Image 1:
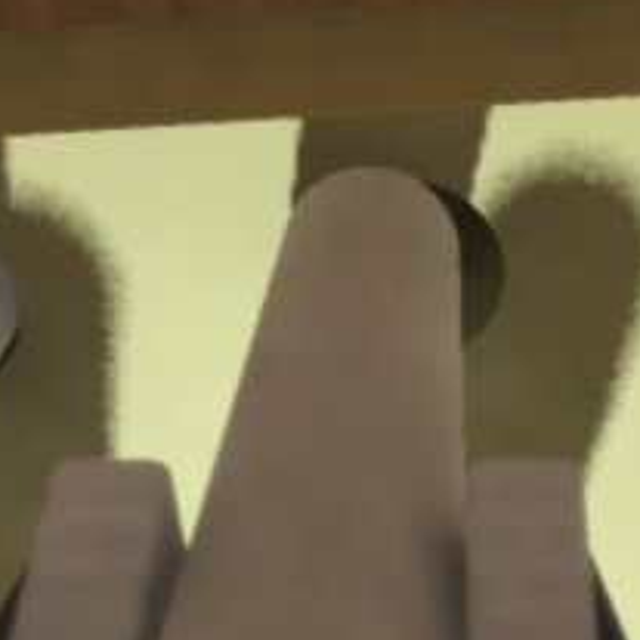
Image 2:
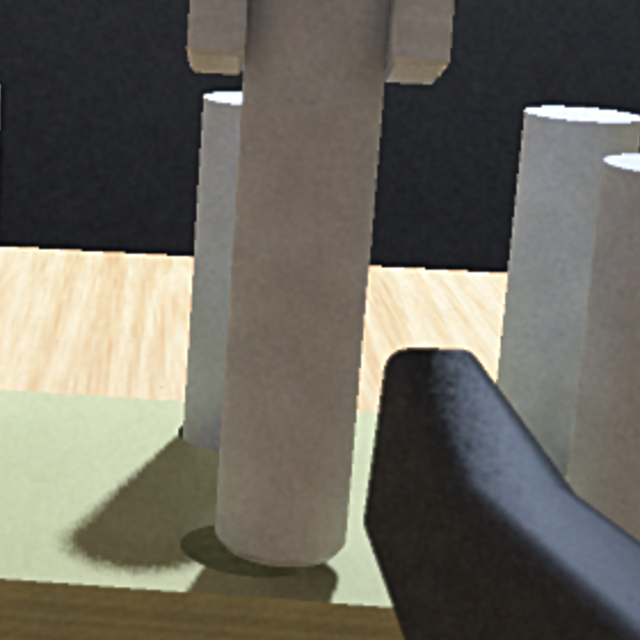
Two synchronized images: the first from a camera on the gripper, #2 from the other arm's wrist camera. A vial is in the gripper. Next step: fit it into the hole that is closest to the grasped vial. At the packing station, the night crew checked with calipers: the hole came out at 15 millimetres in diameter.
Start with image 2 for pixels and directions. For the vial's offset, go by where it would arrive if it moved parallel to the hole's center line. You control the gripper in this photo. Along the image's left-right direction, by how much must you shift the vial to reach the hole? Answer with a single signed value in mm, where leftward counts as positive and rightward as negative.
+3.1 mm
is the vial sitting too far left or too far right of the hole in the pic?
too far right
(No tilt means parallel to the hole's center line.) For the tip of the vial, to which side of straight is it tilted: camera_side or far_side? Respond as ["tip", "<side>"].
["tip", "far_side"]
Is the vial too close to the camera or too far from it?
Too close
